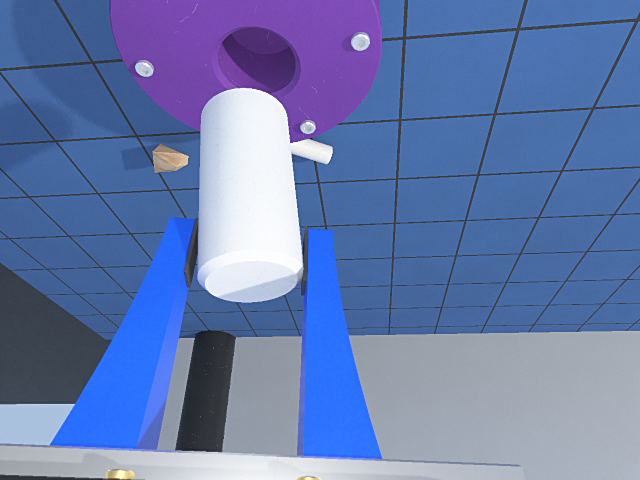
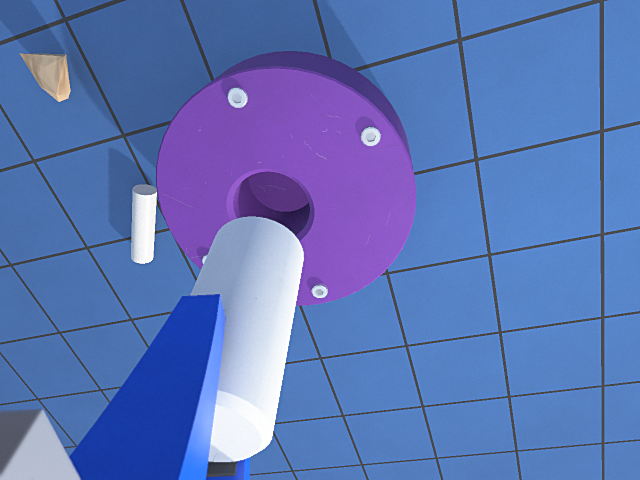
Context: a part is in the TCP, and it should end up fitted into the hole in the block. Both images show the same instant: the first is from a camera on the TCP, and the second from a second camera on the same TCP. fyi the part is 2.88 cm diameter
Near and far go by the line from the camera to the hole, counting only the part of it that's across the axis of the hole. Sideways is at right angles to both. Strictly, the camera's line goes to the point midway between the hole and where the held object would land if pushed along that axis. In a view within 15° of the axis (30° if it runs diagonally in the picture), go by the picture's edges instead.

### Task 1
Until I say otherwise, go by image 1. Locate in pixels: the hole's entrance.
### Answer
[256, 66]
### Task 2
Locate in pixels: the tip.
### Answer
[244, 117]
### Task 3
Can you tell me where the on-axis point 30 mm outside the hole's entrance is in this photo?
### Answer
[248, 123]
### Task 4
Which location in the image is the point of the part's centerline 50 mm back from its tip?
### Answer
[250, 243]
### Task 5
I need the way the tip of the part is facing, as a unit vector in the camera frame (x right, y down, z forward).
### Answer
[-0.11, -0.85, 0.52]
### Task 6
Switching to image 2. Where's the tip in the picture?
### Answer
[259, 249]
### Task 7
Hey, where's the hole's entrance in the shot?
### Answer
[270, 210]
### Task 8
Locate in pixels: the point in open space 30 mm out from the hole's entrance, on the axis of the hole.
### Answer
[252, 252]
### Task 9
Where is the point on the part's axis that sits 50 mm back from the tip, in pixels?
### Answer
[220, 383]
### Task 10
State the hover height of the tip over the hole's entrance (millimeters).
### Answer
30 mm
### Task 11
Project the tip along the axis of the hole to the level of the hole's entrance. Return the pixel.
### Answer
[276, 207]
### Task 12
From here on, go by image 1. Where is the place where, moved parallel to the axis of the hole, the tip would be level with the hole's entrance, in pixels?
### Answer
[253, 60]
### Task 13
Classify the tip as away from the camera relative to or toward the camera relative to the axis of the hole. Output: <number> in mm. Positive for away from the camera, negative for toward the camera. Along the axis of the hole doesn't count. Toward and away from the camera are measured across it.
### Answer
-2
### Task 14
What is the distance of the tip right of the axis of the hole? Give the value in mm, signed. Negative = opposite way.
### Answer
-1
